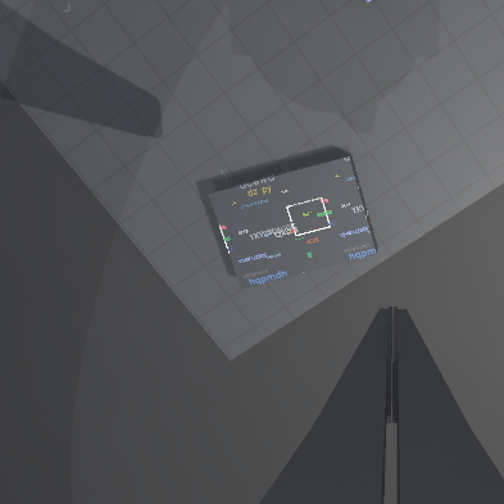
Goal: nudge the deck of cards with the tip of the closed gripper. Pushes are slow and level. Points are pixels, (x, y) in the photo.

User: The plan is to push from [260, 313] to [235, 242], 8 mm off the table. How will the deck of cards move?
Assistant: It slides, and turns clockwise by about 30° (seen from above).
